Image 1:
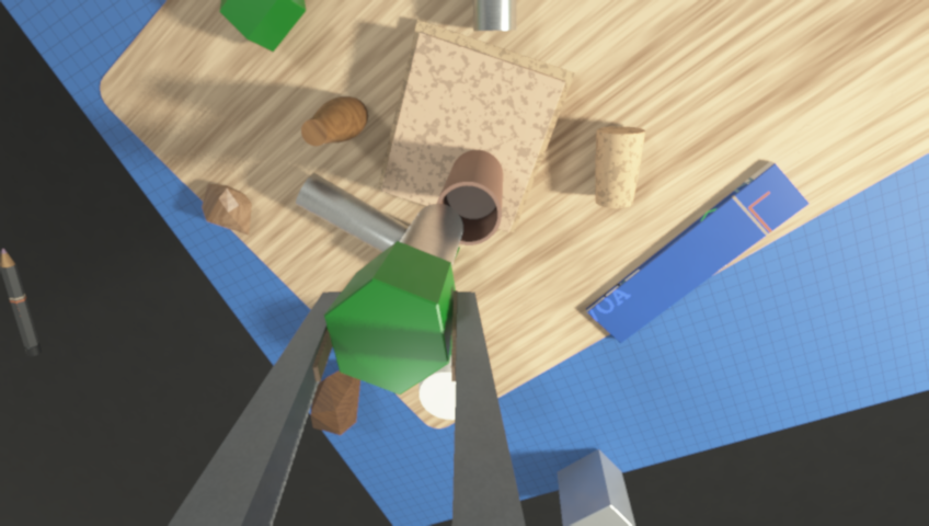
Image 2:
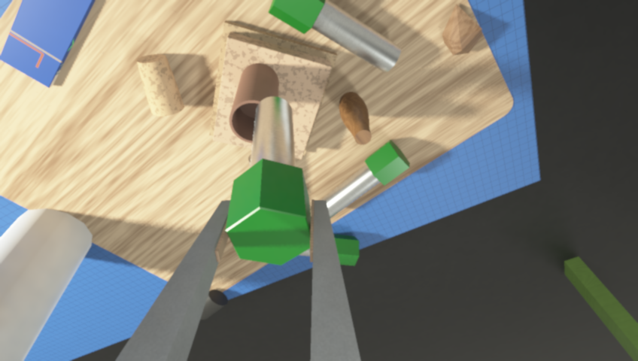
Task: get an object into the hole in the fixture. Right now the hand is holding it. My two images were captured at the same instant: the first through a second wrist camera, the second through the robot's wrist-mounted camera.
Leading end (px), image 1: (438, 227)
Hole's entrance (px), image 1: (468, 214)
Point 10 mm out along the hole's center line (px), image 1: (466, 221)
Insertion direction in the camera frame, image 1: [0.08, -0.41, 0.91]
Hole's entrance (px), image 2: (253, 122)
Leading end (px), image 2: (274, 113)
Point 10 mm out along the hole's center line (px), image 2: (252, 130)
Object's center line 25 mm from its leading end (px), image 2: (273, 134)
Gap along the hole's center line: 0.8 mm
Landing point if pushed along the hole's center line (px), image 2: (274, 112)
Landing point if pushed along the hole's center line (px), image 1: (438, 226)

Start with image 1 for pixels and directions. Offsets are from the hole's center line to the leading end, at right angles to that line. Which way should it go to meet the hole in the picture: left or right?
Right

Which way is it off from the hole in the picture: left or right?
Left

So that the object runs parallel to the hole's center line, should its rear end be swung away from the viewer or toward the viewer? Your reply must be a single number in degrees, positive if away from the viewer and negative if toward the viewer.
+3

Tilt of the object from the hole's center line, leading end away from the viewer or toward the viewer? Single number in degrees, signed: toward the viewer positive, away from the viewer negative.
-3

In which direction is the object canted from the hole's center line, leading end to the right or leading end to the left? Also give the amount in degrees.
Right, 1°

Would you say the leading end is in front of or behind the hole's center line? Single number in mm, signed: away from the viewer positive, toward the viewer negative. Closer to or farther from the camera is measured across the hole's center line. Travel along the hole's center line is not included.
+10.3

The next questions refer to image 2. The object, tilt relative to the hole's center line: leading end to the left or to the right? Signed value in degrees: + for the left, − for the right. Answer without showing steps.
+1

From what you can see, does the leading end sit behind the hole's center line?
No

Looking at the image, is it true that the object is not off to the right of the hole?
No
